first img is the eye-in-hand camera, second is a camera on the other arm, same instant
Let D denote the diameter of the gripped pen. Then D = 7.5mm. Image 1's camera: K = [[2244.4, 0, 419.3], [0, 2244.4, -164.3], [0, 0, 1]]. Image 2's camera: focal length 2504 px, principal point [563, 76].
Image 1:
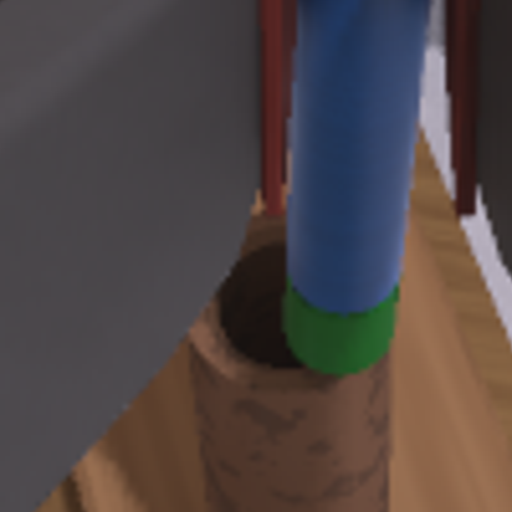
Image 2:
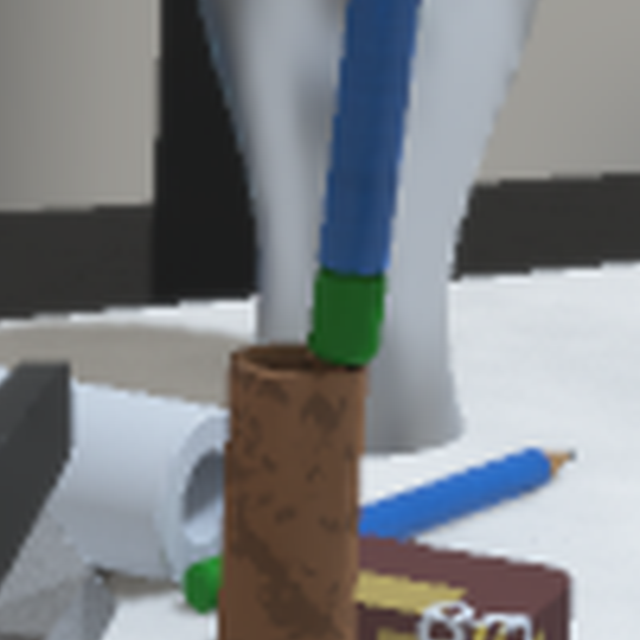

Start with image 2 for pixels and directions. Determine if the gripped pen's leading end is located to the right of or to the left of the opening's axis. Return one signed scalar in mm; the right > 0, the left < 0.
4.5
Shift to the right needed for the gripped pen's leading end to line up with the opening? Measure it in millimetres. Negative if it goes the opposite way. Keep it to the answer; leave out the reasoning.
-4.5
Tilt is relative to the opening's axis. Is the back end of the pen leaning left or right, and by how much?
Right, 4°
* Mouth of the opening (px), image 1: [288, 297]
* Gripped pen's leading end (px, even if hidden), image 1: [339, 330]
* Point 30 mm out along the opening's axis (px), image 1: [276, 39]
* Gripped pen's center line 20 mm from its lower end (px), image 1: [349, 185]
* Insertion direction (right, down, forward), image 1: [-0.02, 0.66, 0.75]
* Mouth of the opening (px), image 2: [298, 359]
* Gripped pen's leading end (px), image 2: [341, 358]
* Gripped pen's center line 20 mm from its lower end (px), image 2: [364, 172]
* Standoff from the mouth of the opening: 0.3 mm
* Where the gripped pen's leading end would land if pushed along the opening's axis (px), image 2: [341, 361]
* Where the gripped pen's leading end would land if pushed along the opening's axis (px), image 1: [339, 332]
